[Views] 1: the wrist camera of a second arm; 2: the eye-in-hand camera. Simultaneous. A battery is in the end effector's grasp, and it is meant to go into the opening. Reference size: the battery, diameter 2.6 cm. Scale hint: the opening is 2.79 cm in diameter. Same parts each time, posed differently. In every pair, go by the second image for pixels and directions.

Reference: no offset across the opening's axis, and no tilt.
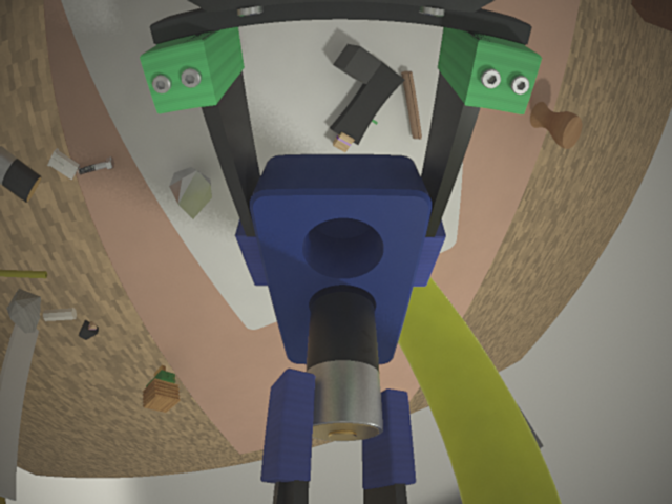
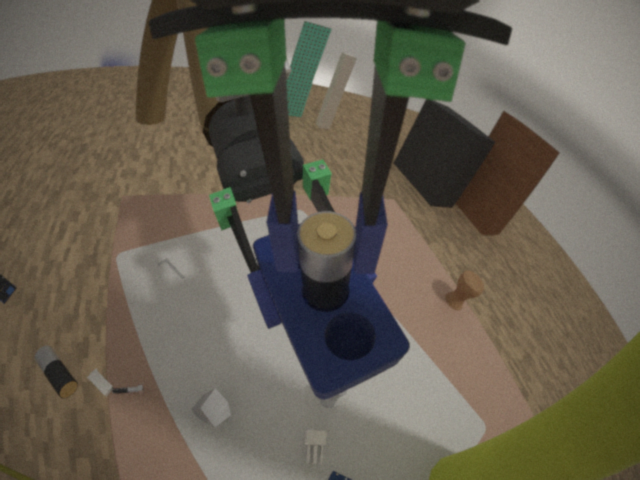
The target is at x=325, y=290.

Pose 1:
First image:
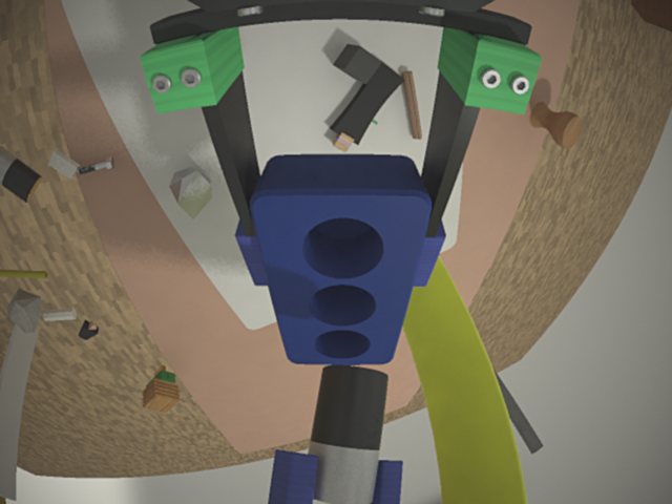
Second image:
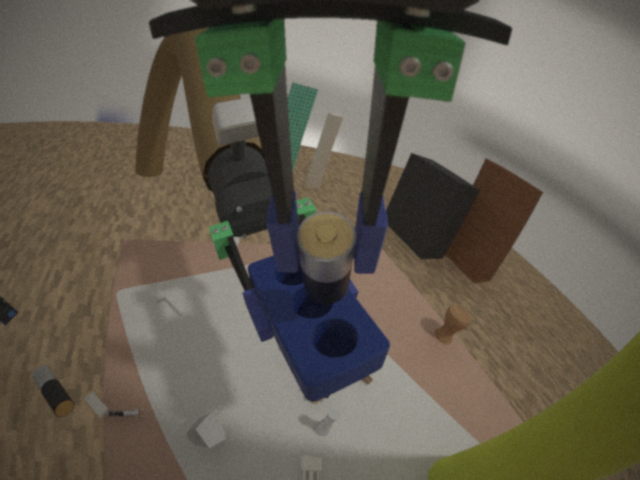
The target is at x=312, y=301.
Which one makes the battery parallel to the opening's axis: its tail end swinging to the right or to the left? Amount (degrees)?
right, 1.0°
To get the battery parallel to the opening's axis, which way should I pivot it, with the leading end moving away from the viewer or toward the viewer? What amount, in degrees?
toward, 16.6°
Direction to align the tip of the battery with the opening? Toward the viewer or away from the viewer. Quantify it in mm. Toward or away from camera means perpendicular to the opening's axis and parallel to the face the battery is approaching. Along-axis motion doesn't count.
away, 7 mm
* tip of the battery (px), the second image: x=326, y=283
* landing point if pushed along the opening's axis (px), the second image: x=326, y=309
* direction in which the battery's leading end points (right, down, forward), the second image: [0.01, 0.53, 0.85]

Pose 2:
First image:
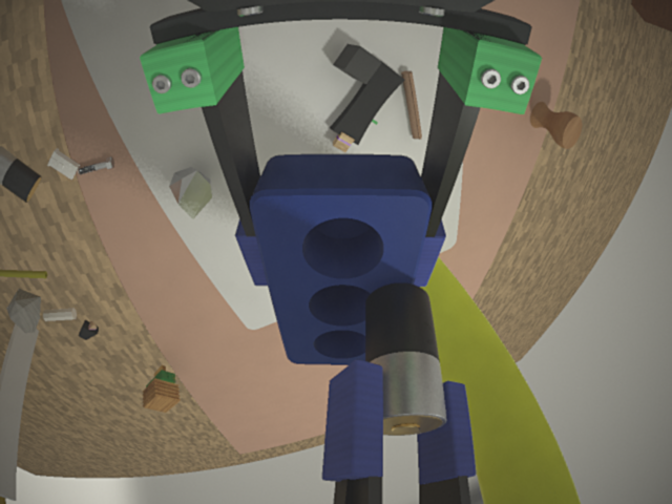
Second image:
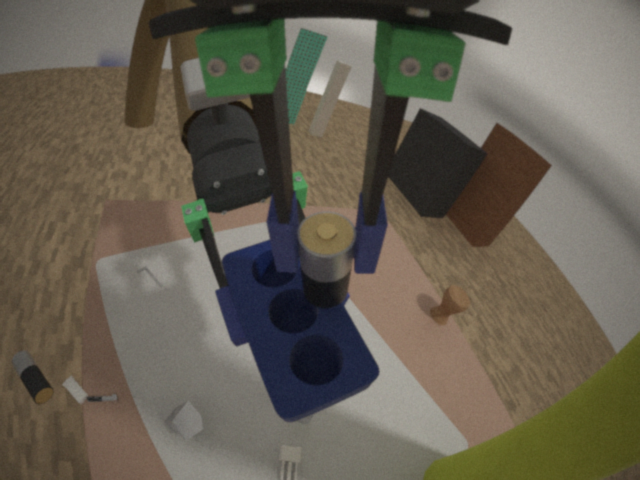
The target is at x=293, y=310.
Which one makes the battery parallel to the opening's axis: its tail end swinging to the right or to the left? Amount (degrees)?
right, 2.3°
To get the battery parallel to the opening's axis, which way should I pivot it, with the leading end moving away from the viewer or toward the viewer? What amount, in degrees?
toward, 1.4°
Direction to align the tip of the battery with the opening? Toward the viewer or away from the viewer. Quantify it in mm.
toward, 13 mm
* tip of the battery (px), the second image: x=325, y=288
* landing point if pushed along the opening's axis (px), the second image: x=325, y=289
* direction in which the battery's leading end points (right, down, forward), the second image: [0.00, 0.60, 0.80]

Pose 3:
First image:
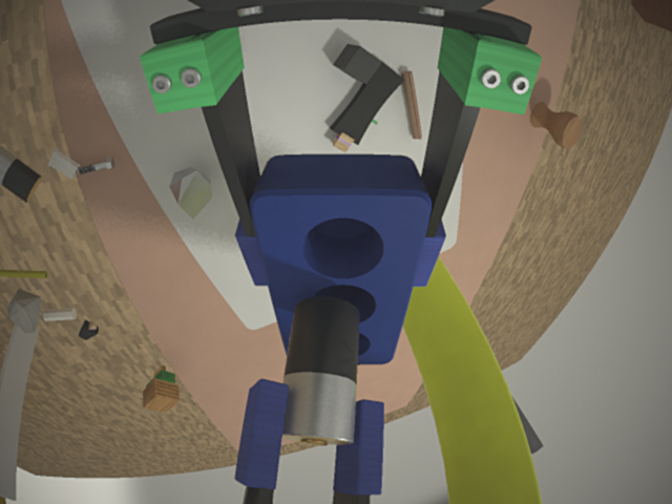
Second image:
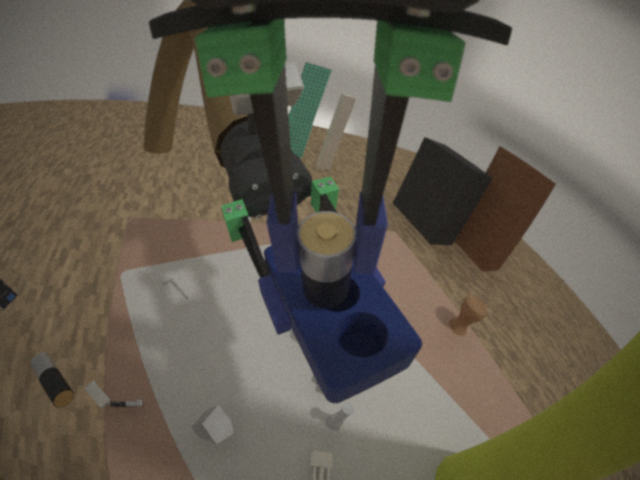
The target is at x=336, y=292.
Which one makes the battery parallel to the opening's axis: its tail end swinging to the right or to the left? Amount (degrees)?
left, 0.3°
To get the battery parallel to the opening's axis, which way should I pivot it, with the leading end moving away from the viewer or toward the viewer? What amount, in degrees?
toward, 8.2°
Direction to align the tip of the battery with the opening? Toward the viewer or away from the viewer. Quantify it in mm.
away, 1 mm
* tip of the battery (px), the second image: x=325, y=288
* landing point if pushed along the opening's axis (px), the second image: x=325, y=292
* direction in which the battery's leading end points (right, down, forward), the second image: [0.00, 0.60, 0.80]

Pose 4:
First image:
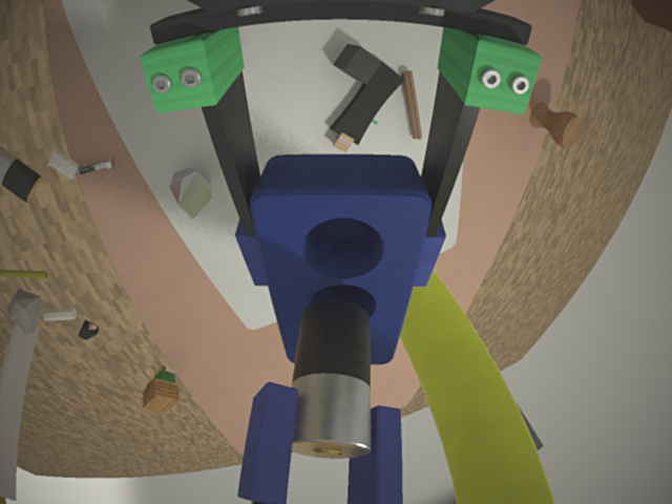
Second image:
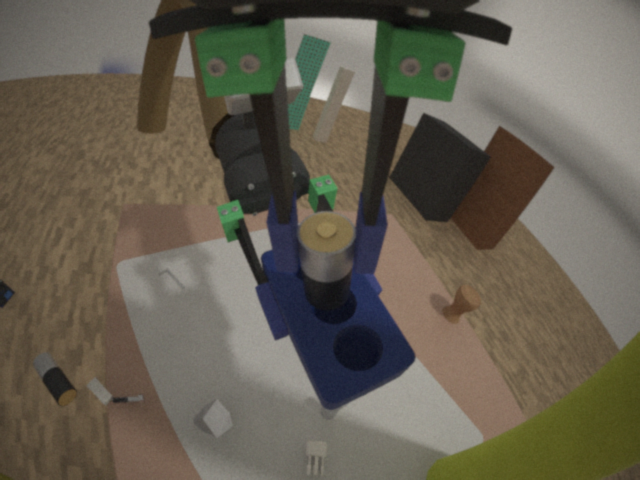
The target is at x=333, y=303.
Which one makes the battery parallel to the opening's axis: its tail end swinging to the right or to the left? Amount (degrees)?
right, 2.6°
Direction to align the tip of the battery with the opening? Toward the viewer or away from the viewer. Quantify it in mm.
toward, 2 mm
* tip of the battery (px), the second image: x=327, y=290
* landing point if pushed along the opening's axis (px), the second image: x=326, y=299
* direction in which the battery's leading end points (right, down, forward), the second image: [0.02, 0.64, 0.77]

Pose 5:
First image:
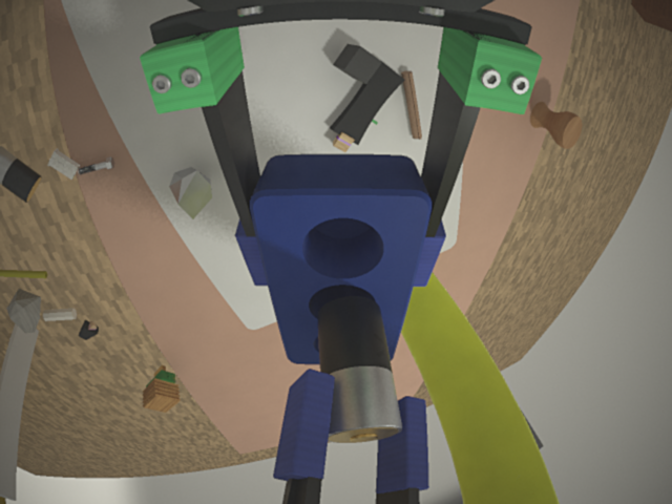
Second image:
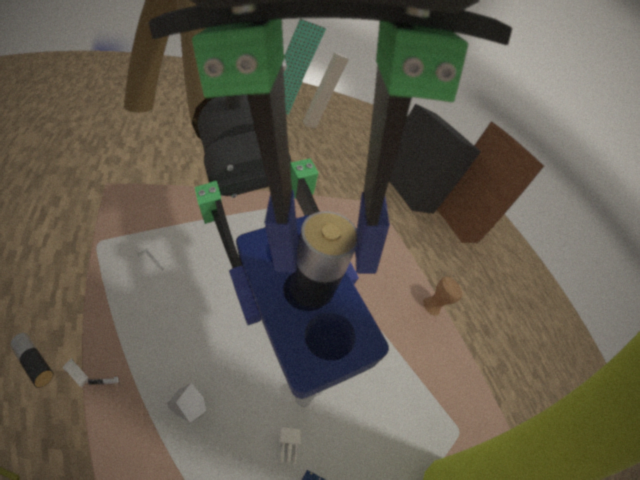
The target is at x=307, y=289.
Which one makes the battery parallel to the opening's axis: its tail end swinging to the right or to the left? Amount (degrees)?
left, 5.5°
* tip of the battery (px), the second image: x=312, y=287
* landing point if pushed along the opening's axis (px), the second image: x=312, y=289
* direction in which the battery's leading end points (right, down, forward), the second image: [-0.19, 0.59, 0.79]
